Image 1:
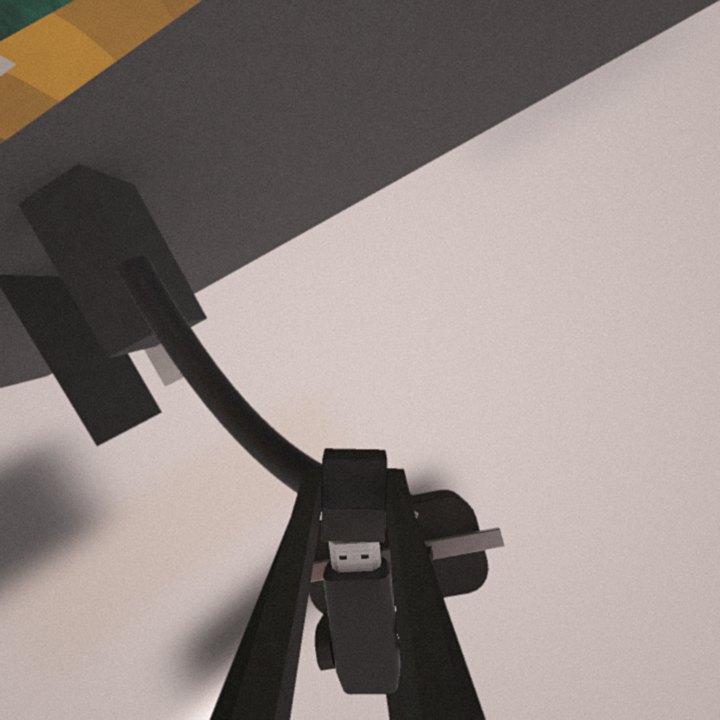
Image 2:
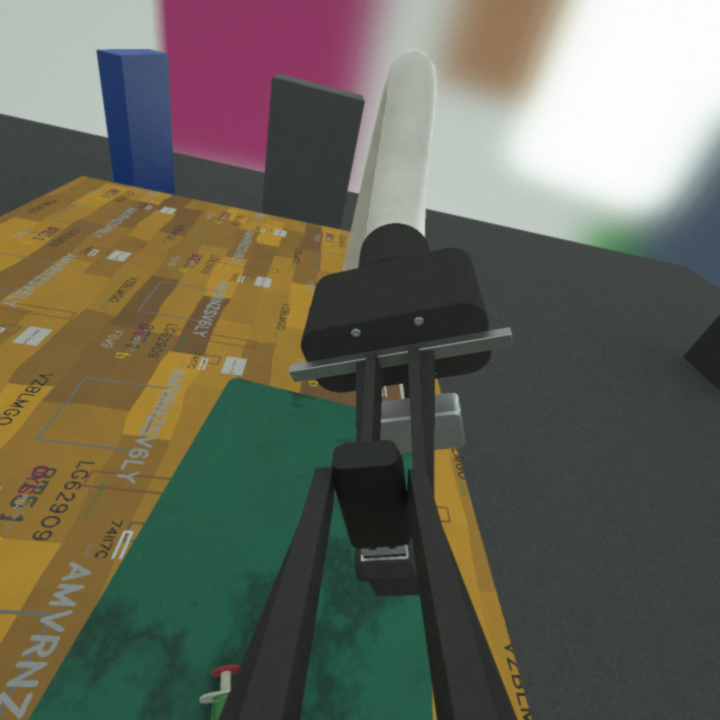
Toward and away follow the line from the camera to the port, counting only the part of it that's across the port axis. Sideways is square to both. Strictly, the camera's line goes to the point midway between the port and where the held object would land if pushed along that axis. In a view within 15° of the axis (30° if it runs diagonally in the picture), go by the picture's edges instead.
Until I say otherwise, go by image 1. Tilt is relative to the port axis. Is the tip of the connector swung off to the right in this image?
No.
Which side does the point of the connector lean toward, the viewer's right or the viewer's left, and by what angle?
The viewer's left, 8°
